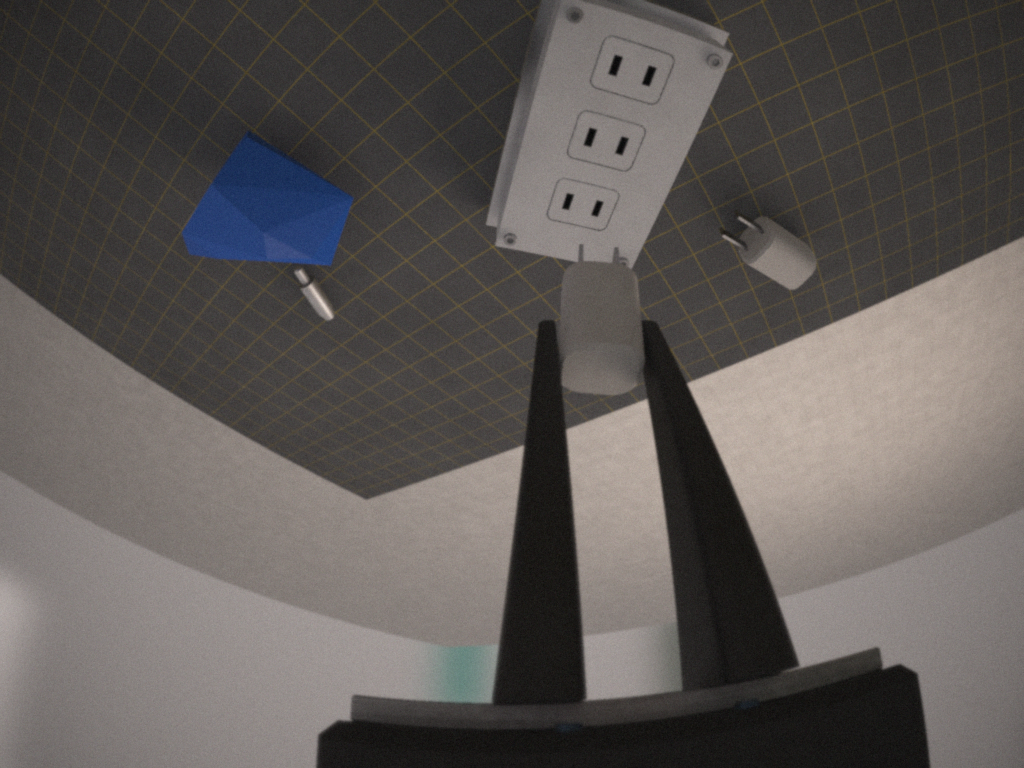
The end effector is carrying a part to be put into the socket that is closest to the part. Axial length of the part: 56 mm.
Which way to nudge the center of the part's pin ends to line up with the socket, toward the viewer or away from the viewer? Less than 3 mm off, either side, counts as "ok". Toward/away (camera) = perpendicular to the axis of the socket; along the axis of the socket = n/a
ok
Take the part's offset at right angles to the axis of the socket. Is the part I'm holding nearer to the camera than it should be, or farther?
It's farther than it should be.
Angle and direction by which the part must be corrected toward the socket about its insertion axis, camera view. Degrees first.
13° clockwise
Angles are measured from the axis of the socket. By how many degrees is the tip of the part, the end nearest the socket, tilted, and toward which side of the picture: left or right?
5° to the right
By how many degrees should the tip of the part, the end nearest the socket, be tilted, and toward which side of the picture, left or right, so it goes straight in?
5° to the left
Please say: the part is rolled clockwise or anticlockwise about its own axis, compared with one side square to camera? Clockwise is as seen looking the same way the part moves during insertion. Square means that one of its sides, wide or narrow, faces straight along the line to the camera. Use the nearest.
clockwise
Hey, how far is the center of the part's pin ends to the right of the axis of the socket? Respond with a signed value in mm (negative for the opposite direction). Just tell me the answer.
3.0
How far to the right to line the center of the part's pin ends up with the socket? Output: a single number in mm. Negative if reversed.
-3.0
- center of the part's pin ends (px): (598, 251)
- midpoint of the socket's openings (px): (582, 205)
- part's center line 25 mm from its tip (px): (599, 298)
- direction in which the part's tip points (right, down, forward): [0.10, -0.80, 0.59]
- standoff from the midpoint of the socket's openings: 31.3 mm
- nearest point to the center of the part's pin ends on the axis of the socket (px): (589, 250)
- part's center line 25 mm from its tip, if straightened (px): (605, 297)
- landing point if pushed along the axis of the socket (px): (590, 206)
